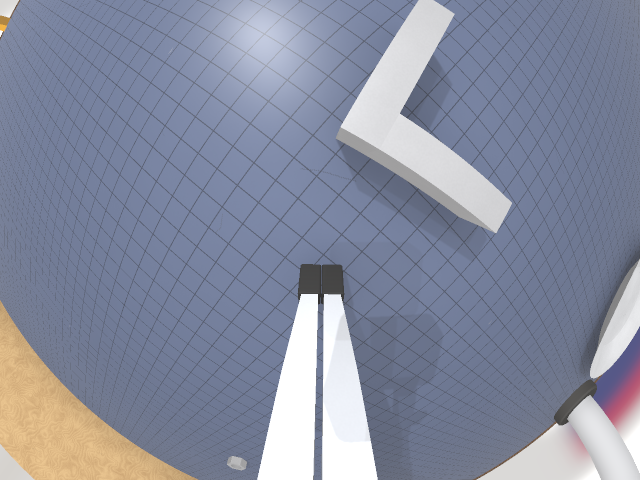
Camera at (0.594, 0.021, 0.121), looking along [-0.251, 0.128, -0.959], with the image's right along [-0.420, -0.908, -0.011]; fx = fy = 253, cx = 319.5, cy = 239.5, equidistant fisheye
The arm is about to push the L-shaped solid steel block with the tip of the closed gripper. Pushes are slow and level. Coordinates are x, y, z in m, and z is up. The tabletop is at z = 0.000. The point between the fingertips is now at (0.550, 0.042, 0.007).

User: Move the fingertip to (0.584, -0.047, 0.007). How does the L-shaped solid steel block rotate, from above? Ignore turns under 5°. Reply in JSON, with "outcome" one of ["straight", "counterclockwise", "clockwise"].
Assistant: {"outcome": "counterclockwise"}

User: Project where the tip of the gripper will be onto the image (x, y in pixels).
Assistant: (457, 136)
